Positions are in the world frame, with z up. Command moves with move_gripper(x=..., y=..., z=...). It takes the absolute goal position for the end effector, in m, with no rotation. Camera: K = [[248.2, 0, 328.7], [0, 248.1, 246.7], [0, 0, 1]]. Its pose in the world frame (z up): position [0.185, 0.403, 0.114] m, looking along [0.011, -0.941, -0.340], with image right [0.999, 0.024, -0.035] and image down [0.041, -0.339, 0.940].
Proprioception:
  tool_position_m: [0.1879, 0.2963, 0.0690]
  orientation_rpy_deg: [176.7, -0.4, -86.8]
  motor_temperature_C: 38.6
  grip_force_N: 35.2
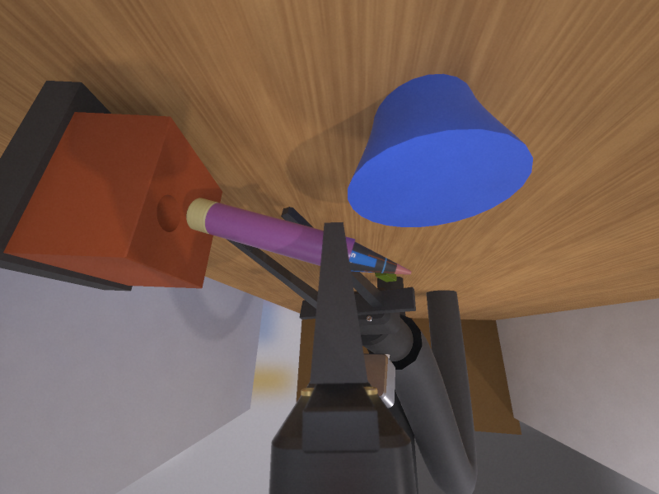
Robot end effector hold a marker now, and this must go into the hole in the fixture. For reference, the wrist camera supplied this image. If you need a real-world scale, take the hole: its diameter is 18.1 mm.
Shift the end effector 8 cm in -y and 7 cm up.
move_gripper(x=0.1879, y=0.2163, z=0.1390)
